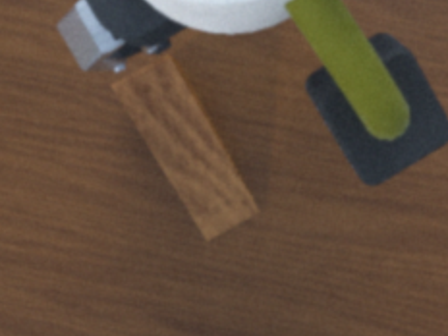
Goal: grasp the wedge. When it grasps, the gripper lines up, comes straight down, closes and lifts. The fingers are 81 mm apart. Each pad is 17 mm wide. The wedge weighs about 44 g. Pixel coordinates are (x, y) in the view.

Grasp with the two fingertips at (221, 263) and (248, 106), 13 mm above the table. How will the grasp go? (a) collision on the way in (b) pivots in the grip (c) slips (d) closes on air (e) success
c
